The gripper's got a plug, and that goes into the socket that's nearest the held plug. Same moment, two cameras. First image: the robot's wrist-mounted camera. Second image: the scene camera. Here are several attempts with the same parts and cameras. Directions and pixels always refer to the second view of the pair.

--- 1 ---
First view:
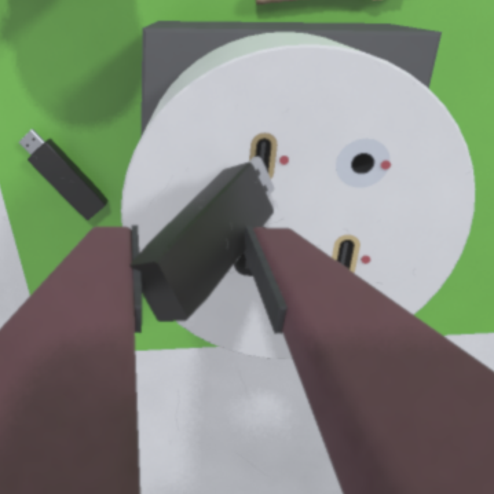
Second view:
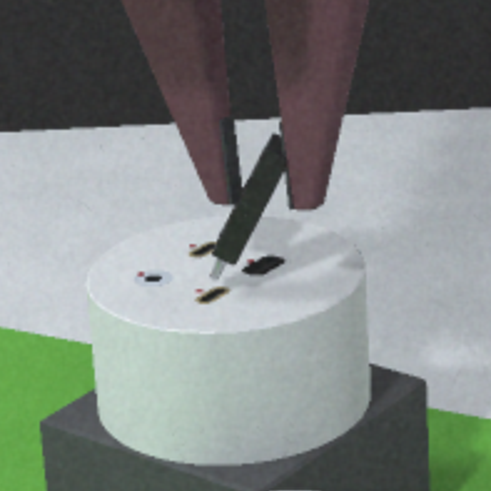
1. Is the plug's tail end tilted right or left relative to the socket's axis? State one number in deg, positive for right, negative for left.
27
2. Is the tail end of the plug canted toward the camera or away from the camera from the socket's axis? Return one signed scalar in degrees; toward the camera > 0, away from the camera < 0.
9
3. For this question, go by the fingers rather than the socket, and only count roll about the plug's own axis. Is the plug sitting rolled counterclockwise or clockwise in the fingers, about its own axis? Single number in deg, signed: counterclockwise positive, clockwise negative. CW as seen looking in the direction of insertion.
35
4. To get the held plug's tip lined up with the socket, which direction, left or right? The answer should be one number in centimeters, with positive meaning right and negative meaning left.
-0.12
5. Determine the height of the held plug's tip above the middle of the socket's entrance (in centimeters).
0.59 cm

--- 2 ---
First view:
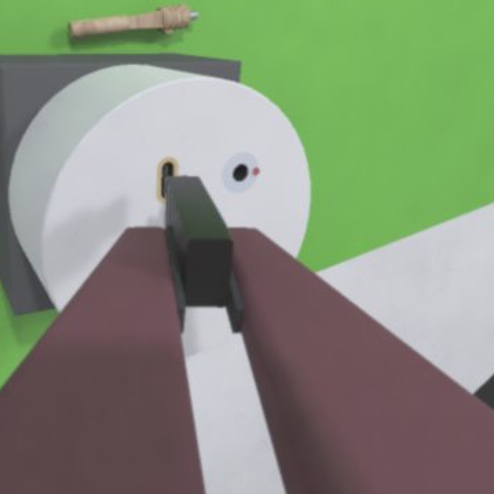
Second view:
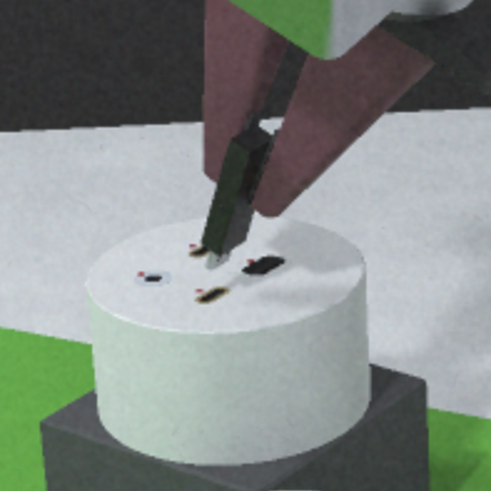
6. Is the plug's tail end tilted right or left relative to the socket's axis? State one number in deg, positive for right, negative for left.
16
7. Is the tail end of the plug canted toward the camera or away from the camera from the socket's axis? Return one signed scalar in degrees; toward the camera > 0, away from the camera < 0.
16
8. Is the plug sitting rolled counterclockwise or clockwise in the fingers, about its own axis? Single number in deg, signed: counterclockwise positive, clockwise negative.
0
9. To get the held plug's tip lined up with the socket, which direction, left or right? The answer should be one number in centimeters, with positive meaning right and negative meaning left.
-0.17
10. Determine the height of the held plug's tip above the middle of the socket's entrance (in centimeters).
0.97 cm

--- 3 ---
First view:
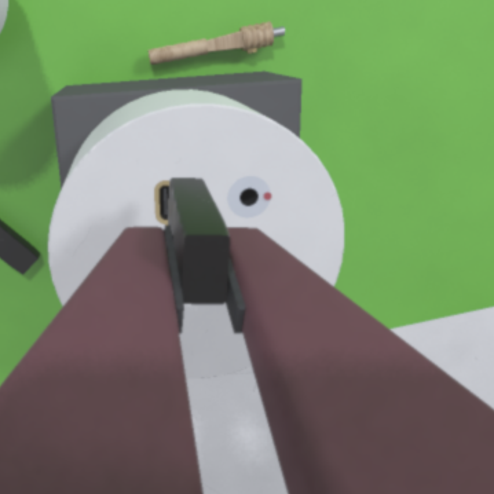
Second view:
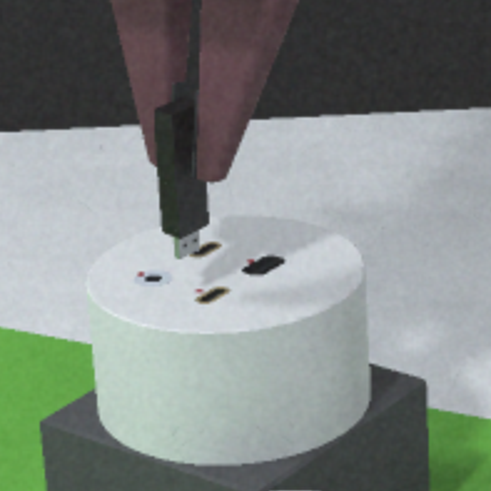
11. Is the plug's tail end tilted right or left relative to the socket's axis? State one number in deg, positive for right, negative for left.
0
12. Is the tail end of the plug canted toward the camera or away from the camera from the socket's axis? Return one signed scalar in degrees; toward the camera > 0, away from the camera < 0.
2
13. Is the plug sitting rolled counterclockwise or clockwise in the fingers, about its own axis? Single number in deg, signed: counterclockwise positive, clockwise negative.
0
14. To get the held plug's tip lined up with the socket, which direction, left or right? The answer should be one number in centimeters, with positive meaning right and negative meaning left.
0.57
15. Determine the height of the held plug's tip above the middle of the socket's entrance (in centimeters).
1.34 cm
